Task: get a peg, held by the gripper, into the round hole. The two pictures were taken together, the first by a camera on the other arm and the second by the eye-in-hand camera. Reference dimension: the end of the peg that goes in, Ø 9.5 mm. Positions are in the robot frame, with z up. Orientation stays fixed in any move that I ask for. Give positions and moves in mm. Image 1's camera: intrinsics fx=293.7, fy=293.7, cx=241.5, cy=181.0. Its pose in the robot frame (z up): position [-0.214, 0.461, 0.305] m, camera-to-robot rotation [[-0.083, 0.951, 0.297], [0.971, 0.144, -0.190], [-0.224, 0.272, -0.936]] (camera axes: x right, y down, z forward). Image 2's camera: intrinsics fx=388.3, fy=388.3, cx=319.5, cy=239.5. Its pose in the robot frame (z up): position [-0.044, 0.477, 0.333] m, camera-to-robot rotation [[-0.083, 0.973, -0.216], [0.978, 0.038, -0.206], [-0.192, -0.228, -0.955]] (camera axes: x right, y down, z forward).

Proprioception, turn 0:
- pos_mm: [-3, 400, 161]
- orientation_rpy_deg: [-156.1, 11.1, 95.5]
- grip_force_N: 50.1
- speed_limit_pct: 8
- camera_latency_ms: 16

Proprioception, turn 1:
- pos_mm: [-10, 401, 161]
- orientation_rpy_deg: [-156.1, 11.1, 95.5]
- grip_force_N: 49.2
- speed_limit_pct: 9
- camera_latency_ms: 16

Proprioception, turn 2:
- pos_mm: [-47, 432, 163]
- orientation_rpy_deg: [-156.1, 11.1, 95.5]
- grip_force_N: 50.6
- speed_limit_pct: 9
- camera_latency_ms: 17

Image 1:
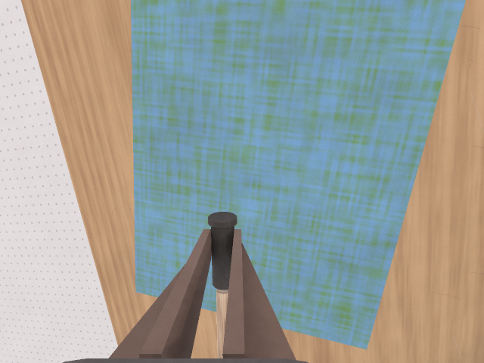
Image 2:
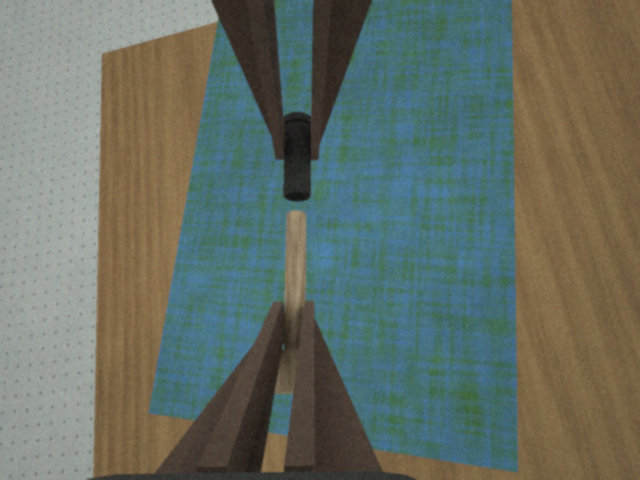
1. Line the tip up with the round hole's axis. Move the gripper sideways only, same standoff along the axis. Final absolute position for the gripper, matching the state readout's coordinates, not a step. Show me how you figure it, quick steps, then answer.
Now at [-47, 432, 163]
Move by [0, 1, 5]
x: -47 + 0 = -47
y: 432 + 1 = 433
z: 163 + 5 = 168
So: [-47, 433, 168]
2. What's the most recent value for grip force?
50.6 N
